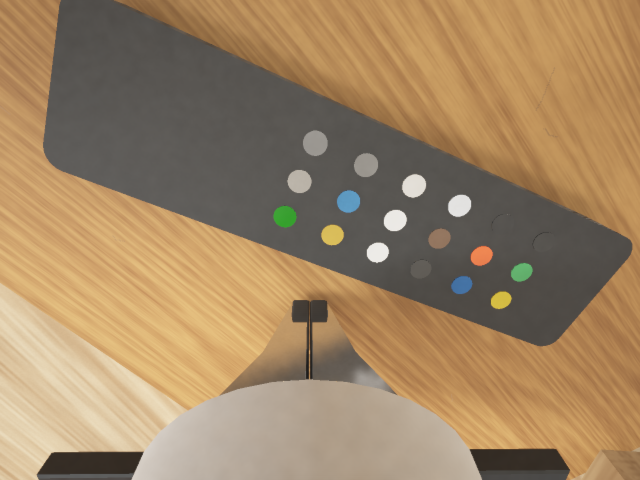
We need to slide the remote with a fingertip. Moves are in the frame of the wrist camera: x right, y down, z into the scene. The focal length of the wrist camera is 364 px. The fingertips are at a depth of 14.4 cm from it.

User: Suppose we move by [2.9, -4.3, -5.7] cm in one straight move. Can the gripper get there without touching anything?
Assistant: No

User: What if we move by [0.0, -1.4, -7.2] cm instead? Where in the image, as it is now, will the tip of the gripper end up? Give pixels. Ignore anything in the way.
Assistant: [299, 328]

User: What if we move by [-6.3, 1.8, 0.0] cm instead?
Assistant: [150, 364]
